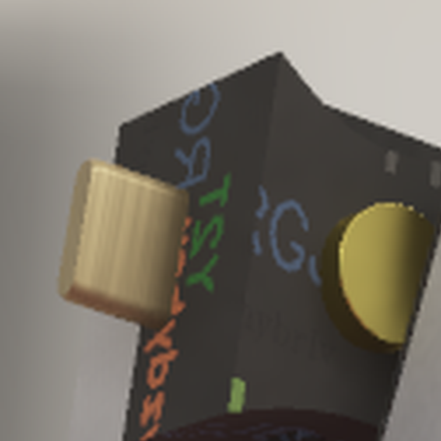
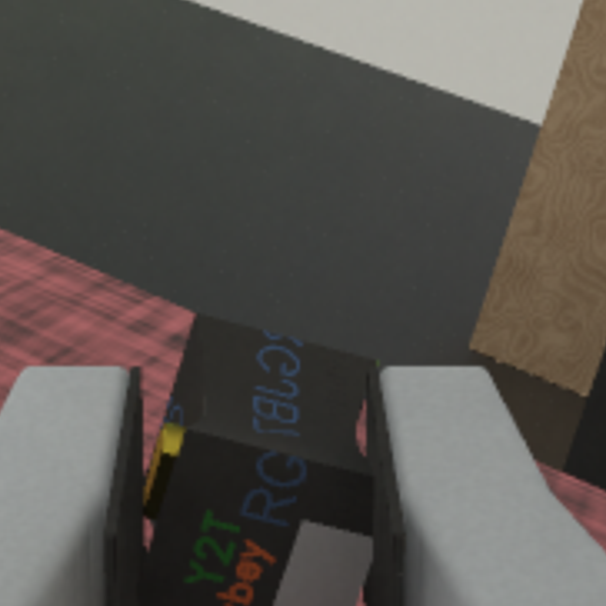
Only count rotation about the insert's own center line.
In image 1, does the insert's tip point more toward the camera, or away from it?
toward

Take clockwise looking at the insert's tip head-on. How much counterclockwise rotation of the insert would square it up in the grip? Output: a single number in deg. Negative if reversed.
-16

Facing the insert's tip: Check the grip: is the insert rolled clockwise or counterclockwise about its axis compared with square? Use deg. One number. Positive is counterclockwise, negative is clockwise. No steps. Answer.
16

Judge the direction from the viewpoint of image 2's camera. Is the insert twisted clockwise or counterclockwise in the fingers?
clockwise

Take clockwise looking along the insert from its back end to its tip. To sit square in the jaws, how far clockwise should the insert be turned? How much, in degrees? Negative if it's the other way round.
-16
